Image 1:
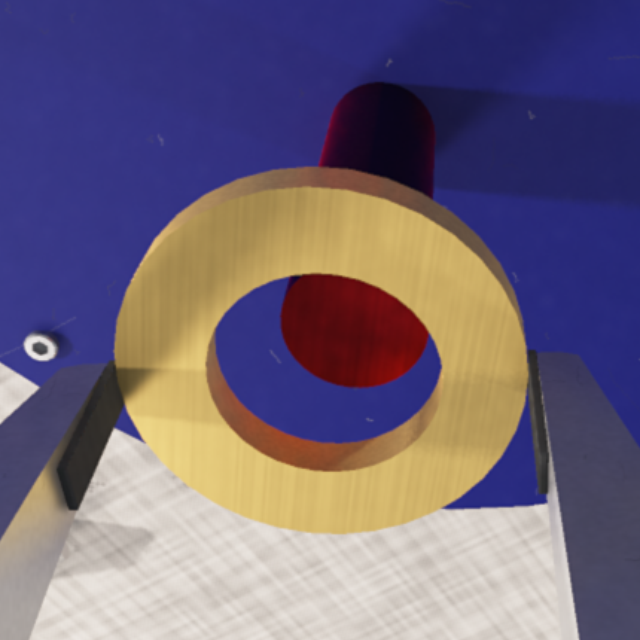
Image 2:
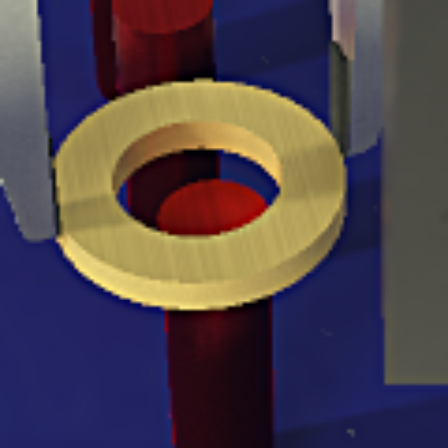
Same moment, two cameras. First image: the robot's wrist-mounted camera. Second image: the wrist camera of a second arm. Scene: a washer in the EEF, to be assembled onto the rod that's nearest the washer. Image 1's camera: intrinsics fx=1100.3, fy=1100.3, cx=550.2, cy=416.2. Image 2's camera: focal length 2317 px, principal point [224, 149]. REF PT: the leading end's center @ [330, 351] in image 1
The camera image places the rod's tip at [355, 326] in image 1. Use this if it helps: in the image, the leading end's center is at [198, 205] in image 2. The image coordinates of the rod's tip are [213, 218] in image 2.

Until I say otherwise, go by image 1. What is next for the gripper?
It's lined up and straight, so guide it straight on.
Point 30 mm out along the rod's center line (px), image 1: [328, 516]
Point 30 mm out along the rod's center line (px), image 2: [206, 44]
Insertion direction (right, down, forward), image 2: [0.03, 0.74, 0.68]
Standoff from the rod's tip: 4 mm
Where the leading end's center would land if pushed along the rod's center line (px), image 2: [199, 226]
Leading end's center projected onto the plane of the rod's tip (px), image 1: [334, 332]
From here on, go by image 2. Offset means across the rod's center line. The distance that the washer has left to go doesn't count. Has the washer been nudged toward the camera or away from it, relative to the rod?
Toward it
